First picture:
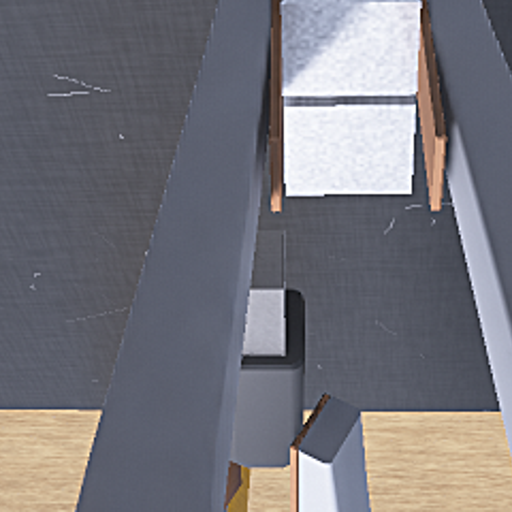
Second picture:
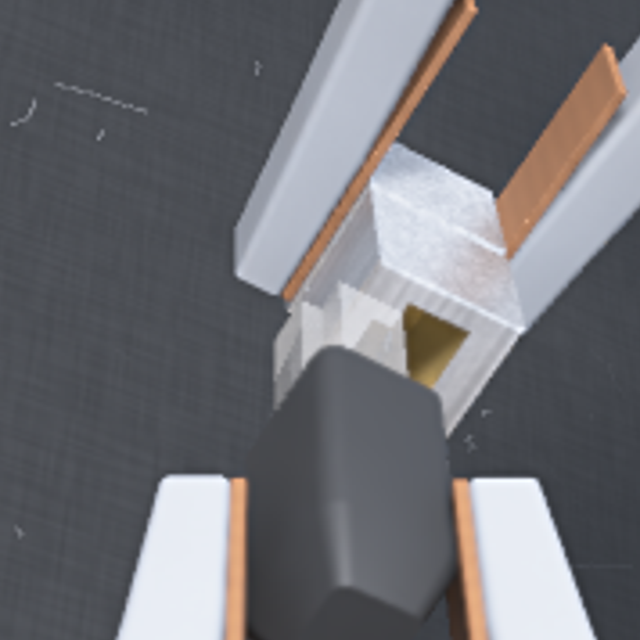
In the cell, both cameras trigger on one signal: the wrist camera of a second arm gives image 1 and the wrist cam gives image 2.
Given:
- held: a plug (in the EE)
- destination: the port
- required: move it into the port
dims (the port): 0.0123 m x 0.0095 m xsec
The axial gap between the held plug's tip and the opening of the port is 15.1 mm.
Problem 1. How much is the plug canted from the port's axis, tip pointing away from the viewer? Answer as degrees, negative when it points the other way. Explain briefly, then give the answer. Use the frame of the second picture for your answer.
If it were straight, the plug would be seen about 30° from end-on
It's seen about 30° from end-on
Its rear end leans 30 - 30 = 0°
Answer: 0
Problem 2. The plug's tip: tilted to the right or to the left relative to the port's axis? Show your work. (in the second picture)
Tip at (339, 344)
30 mm back along its center line: (346, 530)
If it were straight, that would be at (357, 525)
The difference has a component of 11.0 px to the left
At about 12.23 px/mm, that's 11.0 / 12.23 = 0.9 mm
Its rear end leans asin(0.9 / 30) = 2° that way, so its tip points to the right
Answer: Right
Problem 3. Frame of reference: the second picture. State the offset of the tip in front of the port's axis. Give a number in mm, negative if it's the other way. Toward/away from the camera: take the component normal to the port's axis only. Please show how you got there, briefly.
The second picture: tip at (339, 344), port at (408, 364)
The first picture: tip at (261, 258), port at (346, 153)
Let g be the gap along the axis, d the offset away from the second picture's camera, and s the offset to the right in the second picture
s ≈ -6.4 mm
In the second picture it looks -2.9 mm out along the axis: 0.5 g + 0.86 d + 0.02 s = -2.9
In the first picture it looks 15.5 mm out along the axis: 0.75 g - 0.55 d + 0.38 s = 15.5
Solving: g = 15.1 mm, d = -12.0 mm
Answer: +12.0
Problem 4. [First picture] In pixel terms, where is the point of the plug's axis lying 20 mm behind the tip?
(263, 346)
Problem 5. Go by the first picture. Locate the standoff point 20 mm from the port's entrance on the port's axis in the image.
(344, 252)
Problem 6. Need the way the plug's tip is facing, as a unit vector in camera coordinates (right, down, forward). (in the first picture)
[-0.01, -0.80, -0.59]
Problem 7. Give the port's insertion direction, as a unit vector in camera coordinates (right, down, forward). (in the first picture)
[-0.02, -0.82, -0.57]
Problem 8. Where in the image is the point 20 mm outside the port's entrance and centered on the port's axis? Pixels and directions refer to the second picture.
(424, 470)
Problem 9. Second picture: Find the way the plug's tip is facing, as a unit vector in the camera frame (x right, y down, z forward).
[0.02, -0.60, 0.80]
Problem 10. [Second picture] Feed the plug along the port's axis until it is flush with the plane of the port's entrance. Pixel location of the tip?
(331, 268)
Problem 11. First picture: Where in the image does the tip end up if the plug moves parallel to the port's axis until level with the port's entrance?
(258, 181)
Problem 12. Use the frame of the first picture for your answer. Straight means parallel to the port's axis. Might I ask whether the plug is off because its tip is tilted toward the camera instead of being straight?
Yes
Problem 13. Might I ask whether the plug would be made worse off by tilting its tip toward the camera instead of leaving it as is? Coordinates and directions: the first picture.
Yes
